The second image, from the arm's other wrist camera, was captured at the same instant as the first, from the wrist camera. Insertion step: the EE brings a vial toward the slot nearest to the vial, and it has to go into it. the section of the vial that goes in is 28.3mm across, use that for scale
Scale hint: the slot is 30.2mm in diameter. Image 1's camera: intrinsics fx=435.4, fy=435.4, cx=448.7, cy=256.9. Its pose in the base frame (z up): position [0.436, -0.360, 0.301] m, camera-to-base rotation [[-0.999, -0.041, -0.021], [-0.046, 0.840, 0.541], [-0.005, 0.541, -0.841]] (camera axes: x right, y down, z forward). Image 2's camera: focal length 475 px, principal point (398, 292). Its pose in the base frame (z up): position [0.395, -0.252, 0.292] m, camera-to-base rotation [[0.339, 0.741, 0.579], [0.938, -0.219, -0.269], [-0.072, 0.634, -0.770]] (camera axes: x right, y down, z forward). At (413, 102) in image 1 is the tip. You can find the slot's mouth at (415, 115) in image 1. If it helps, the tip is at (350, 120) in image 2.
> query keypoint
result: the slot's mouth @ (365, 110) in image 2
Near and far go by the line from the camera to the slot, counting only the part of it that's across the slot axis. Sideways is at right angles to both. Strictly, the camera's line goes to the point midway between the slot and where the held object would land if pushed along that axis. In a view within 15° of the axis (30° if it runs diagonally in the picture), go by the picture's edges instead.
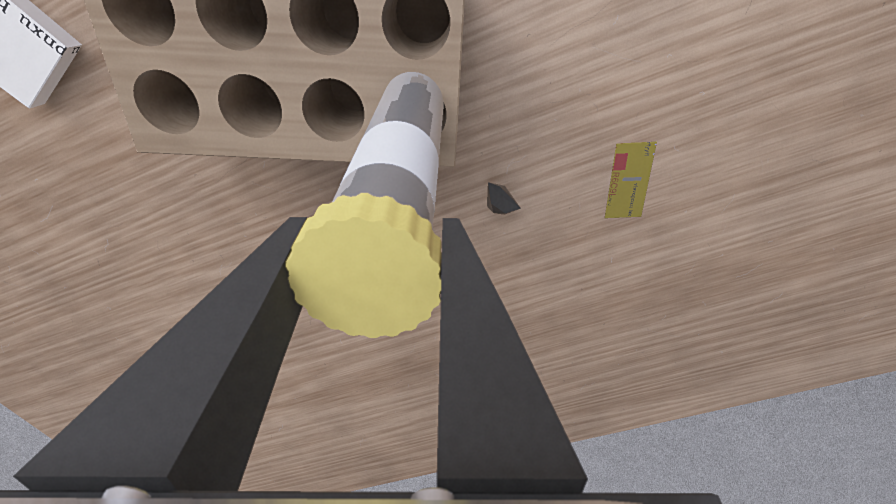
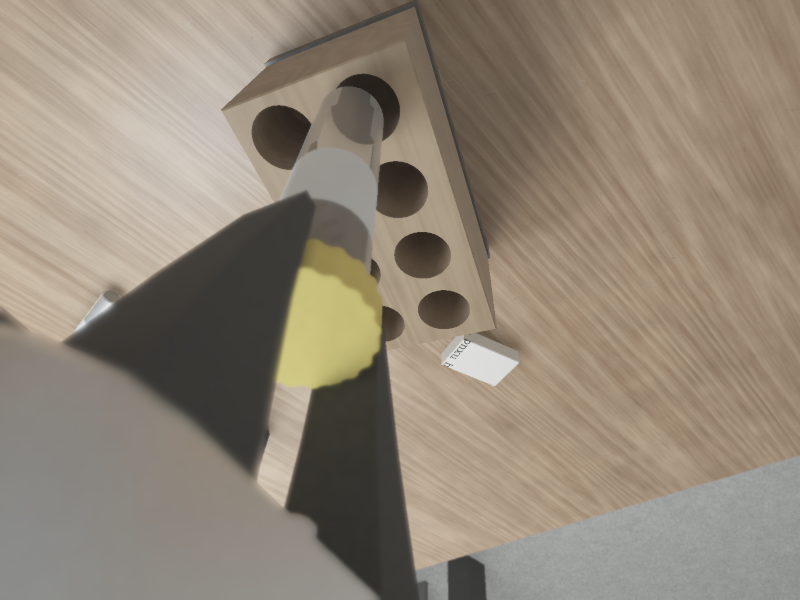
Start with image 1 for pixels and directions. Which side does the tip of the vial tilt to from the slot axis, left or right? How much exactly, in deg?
Right, 0.7°
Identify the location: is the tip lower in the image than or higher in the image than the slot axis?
Higher
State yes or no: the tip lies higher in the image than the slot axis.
Yes
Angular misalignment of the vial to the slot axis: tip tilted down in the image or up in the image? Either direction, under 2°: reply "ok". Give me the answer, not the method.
Up
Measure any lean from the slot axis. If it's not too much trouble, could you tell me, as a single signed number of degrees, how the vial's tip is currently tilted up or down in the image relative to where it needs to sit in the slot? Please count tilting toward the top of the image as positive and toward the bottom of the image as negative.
+3.7°
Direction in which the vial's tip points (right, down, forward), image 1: [0.02, -0.59, 0.80]
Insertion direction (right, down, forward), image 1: [0.00, -0.54, 0.84]
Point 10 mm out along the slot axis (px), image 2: (362, 118)
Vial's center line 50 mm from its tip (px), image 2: (338, 169)
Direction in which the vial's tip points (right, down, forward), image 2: [0.01, -0.63, 0.78]
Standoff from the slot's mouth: 3.7 mm
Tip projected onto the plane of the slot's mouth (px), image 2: (352, 117)
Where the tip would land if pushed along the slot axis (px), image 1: (414, 101)
